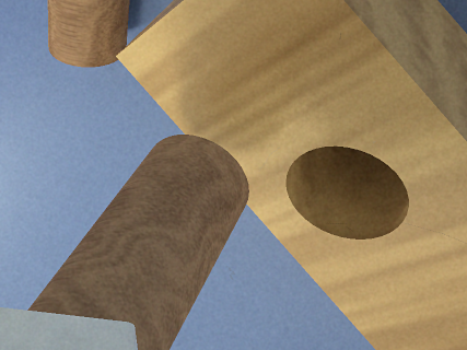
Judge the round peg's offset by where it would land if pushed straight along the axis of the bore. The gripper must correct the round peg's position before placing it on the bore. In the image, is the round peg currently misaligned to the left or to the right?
To the left

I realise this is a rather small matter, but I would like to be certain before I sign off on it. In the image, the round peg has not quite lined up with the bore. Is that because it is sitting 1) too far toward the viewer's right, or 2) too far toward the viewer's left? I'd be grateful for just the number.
2
